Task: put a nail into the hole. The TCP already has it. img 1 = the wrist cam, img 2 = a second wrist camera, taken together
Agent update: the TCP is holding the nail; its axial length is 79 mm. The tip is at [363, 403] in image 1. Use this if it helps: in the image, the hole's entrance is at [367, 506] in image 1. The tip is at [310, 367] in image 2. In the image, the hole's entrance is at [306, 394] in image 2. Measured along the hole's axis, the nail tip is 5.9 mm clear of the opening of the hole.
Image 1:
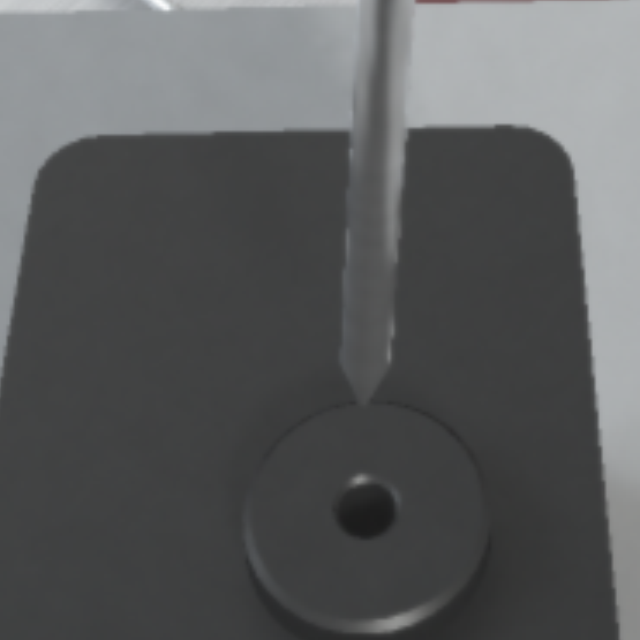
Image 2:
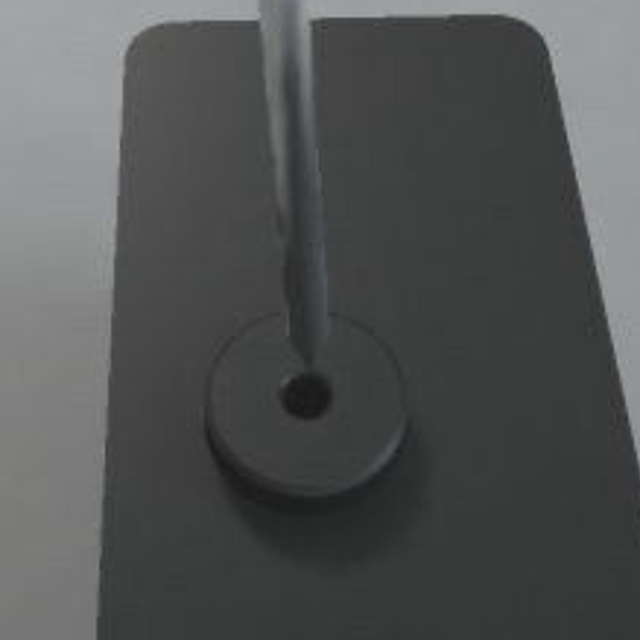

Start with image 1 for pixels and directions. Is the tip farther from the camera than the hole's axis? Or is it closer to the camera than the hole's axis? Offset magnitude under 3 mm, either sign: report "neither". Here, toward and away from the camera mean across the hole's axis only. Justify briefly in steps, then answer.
Image 1: tip at [363, 403], hole at [367, 506]
Image 2: tip at [310, 367], hole at [306, 394]
Let g be the gap along the axis, d the offset away from image 1's camera, and s the offset to the right in image 1
s ≈ 0.1 mm
In image 1 it looks 4.6 mm out along the axis: 0.5 g + 0.87 d = 4.6
In image 2 it looks 1.4 mm out along the axis: 0.52 g - 0.85 d - 0.11 s = 1.4
Solving: g = 5.9 mm, d = 1.9 mm
So: neither
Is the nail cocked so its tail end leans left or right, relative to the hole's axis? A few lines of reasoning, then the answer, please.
Tip at [363, 403]
20 mm back along its center line: [378, 126]
If it were straight, that would be at [350, 127]
The difference has a component of 28.7 px right
At about 24.29 px/mm, that's 28.7 / 24.29 = 1.2 mm
Its tail end leans asin(1.2 / 20) = 3° that way, so its tip points left
So: right
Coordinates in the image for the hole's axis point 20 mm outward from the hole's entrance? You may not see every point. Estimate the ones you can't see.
[355, 253]
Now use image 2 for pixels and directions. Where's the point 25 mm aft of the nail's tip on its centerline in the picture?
[288, 67]
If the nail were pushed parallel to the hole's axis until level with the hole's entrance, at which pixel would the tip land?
[308, 424]
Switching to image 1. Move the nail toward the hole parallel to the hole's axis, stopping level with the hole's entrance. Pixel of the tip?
[366, 470]
